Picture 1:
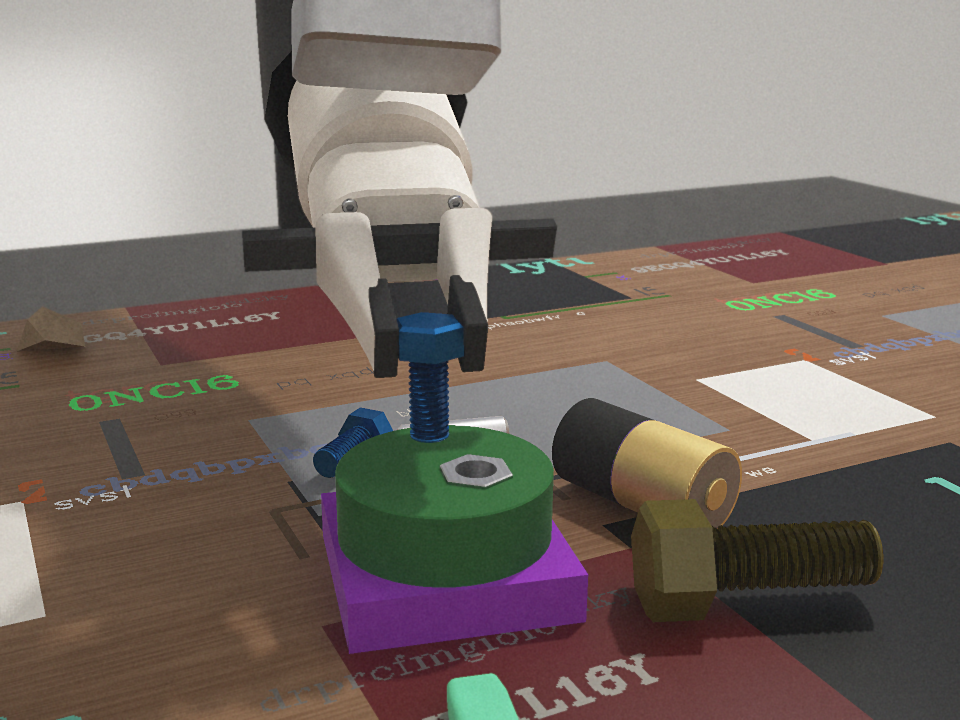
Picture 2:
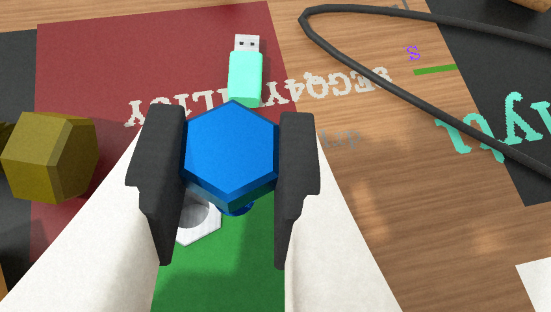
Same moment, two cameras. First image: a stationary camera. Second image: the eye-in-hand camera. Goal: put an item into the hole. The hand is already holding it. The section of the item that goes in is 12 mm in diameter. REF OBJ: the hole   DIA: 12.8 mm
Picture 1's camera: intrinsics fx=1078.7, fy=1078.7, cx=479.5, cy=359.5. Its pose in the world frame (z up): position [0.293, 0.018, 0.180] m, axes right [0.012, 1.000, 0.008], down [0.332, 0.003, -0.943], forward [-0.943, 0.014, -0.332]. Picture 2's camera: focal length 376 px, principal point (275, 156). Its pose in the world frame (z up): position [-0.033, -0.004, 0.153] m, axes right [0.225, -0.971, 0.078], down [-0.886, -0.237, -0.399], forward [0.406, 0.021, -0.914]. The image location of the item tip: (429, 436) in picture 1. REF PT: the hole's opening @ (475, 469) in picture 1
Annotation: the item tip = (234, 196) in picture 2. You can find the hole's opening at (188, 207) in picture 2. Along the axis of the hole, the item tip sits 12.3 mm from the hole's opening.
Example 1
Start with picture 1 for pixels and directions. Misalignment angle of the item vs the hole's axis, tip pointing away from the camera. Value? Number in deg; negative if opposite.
-2
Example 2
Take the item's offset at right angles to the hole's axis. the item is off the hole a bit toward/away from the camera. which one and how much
toward, 3.2 mm
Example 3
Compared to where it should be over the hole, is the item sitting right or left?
left
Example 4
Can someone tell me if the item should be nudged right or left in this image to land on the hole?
It should be nudged right.
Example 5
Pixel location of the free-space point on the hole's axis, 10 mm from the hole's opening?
(476, 438)
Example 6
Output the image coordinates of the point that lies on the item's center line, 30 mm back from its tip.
(428, 339)
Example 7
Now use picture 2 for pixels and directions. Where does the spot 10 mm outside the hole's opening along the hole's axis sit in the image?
(183, 197)
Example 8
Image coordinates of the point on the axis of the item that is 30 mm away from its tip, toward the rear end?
(231, 156)
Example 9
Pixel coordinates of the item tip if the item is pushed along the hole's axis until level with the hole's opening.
(235, 208)
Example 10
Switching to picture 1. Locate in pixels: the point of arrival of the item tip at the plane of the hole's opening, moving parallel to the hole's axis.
(430, 473)
